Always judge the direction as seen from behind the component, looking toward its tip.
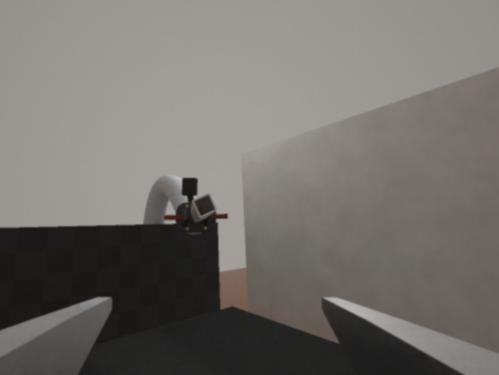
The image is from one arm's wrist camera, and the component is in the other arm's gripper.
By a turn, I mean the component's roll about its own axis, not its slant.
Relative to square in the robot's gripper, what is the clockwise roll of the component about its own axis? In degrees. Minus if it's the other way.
23.5

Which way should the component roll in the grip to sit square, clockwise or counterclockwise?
counterclockwise
